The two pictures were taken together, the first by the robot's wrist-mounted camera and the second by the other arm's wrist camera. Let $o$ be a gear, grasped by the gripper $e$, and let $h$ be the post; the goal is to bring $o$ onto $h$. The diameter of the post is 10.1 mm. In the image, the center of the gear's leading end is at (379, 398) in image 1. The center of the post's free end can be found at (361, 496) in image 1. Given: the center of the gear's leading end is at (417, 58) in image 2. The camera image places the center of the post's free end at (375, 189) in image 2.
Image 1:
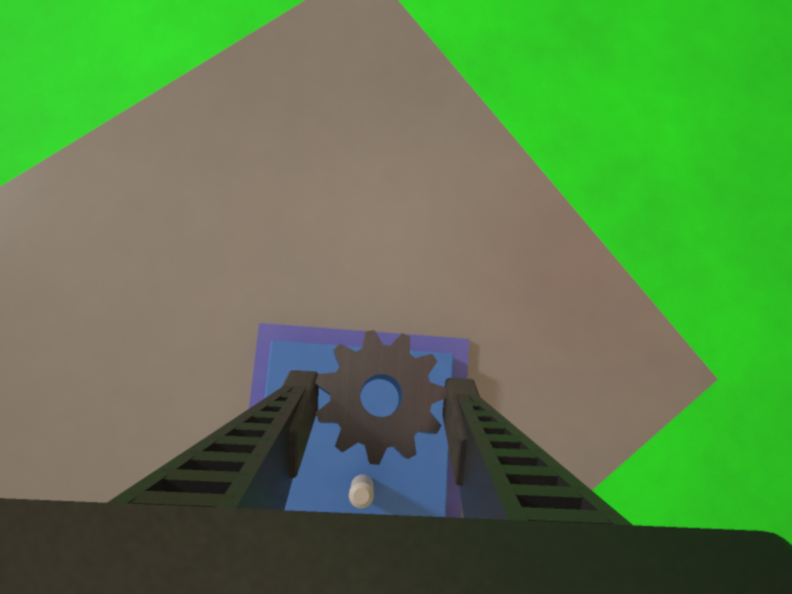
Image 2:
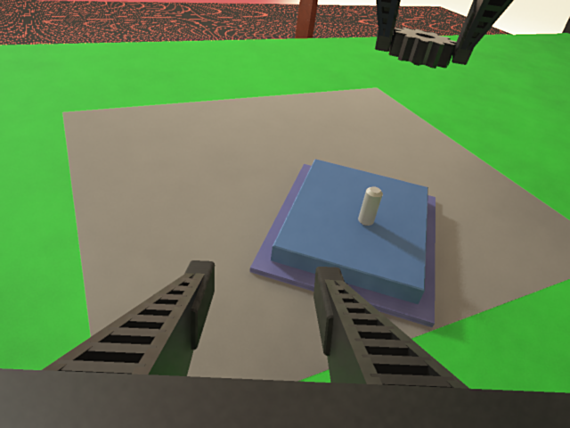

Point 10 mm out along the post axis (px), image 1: (360, 500)
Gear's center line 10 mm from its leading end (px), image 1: (381, 395)
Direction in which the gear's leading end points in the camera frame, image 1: [-0.08, 0.25, 0.97]
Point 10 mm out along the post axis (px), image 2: (379, 175)
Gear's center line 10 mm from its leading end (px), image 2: (423, 40)
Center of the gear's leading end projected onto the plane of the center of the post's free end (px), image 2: (386, 160)
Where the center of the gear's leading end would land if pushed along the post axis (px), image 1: (376, 398)
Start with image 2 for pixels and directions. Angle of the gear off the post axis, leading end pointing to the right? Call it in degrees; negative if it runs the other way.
-1
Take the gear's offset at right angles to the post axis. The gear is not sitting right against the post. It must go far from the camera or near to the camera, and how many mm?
Near to the camera, by 39.3 mm.
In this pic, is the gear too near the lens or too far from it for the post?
Too far
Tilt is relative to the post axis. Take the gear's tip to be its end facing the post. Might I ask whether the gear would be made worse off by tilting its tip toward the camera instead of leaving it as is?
Yes
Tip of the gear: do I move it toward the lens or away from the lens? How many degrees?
Away from the lens, 4°
